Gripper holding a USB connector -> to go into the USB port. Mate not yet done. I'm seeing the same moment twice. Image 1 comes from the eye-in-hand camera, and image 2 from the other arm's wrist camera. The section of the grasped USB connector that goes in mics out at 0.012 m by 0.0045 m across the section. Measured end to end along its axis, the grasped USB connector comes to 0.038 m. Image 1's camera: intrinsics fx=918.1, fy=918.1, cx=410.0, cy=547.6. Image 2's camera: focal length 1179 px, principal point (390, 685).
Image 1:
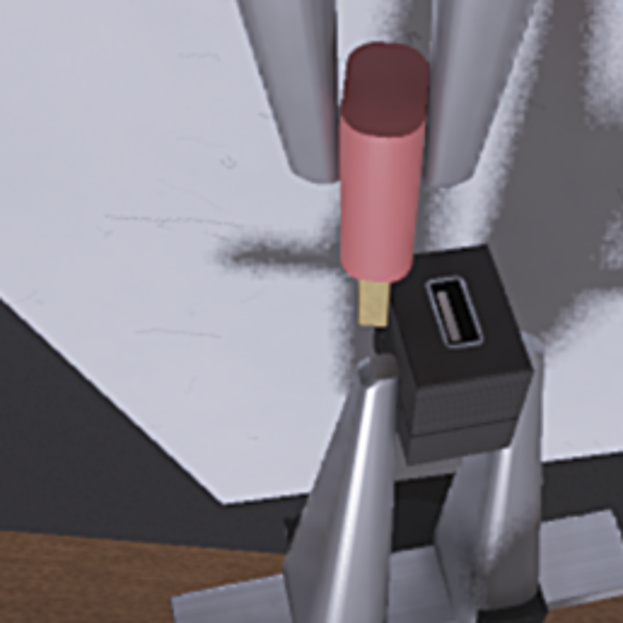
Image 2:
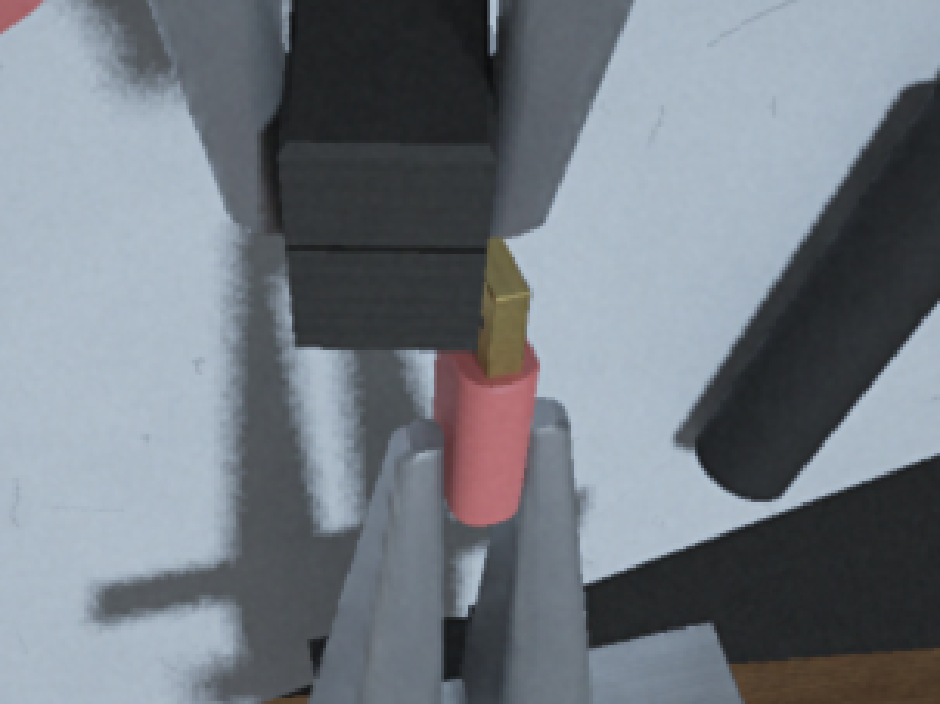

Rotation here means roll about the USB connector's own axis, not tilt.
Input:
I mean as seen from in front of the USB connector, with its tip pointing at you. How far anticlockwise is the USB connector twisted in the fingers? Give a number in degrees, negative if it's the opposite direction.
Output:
3
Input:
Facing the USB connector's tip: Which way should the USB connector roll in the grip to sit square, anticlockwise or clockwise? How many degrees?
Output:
3° clockwise
